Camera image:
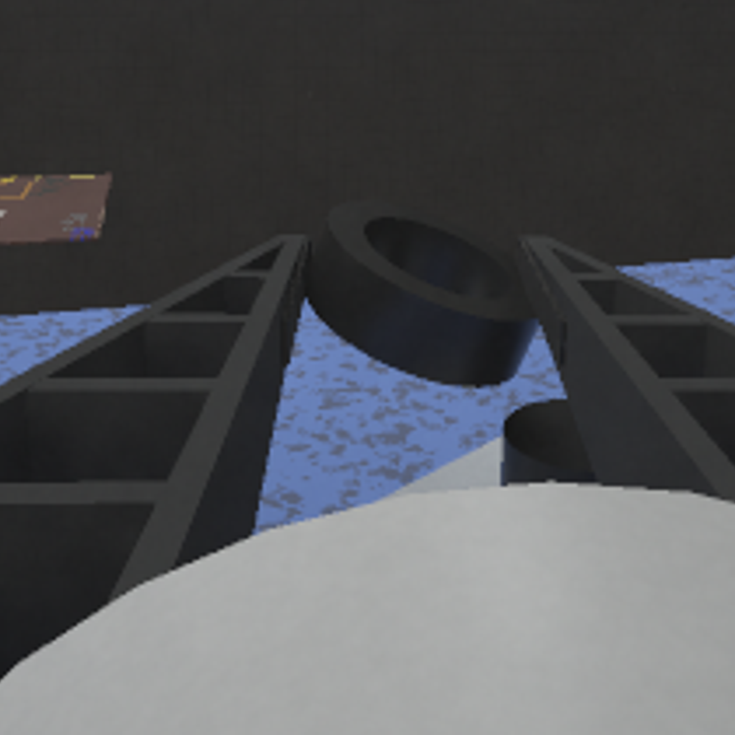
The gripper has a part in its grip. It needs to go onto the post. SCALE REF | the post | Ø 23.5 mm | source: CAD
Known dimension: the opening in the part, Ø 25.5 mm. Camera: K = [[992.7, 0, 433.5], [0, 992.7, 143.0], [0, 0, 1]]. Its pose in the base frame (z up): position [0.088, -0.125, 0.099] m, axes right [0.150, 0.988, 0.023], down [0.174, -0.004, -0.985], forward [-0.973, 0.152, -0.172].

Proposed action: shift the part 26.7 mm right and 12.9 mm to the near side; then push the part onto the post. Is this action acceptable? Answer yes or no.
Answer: No. Swing the part's upper end 21° left and 3° to the far side, pivoting on its lower end. Then make that move, and guide it straight on.

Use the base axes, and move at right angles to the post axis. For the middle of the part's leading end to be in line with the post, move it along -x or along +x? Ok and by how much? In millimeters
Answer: +x, 18.5 mm

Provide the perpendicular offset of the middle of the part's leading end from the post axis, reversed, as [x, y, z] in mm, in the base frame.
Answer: [18.5, 23.1, 0.0]

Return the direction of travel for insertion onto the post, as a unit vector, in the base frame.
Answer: [0.00, 0.00, -1.00]

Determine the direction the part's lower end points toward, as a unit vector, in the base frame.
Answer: [-0.13, -0.33, -0.93]

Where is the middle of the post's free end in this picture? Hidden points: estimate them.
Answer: (582, 432)

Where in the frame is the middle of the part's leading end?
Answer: (412, 320)

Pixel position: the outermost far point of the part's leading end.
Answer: (424, 279)

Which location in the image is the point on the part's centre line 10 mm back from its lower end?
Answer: (435, 265)

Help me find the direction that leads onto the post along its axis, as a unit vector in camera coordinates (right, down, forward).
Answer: [-0.02, 0.98, 0.17]

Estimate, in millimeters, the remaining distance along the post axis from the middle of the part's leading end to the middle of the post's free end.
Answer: 11.4 mm

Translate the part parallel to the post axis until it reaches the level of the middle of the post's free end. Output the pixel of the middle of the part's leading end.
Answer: (410, 387)
